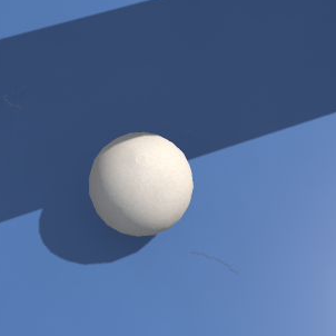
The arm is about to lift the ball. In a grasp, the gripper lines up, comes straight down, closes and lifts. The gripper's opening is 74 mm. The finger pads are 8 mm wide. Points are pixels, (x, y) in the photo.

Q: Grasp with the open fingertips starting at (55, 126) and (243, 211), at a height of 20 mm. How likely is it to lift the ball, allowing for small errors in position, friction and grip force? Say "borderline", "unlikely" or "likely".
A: likely
